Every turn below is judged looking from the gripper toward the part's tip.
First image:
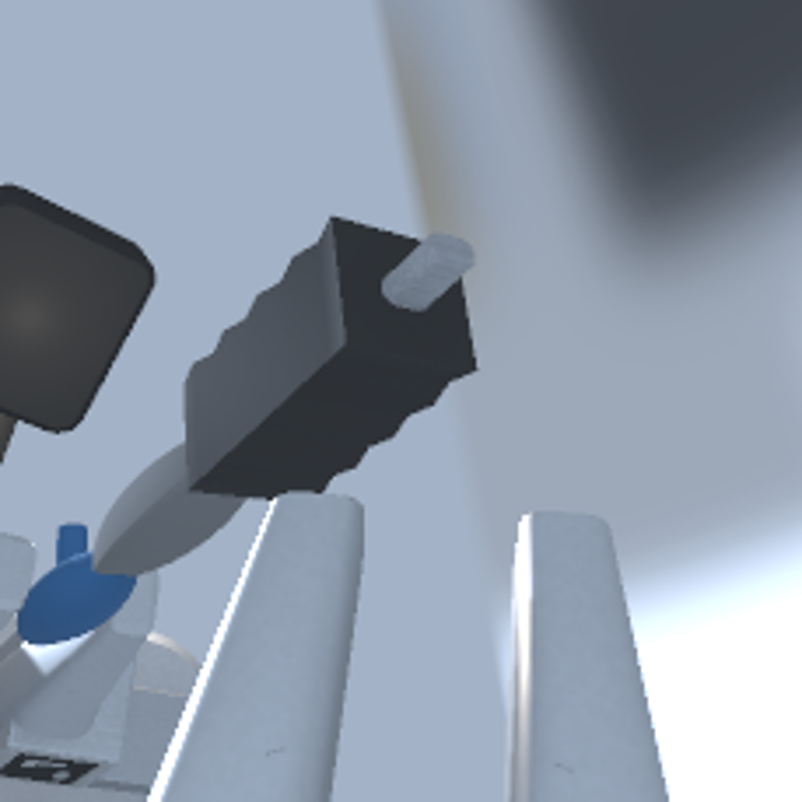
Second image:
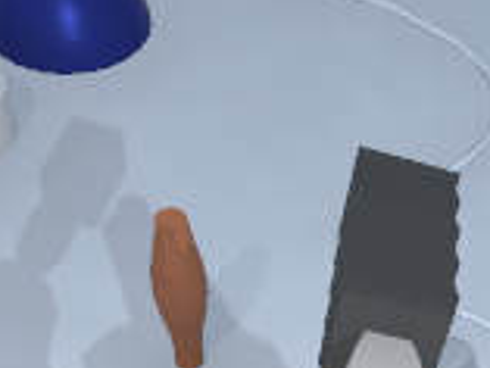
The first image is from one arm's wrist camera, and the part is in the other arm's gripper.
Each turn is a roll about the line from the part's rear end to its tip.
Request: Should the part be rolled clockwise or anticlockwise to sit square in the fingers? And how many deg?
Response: Anticlockwise, 9°

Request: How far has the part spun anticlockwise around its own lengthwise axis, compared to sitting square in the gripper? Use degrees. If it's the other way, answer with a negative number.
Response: -9

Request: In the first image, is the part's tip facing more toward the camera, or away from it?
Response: Toward

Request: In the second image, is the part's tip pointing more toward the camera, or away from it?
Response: Away
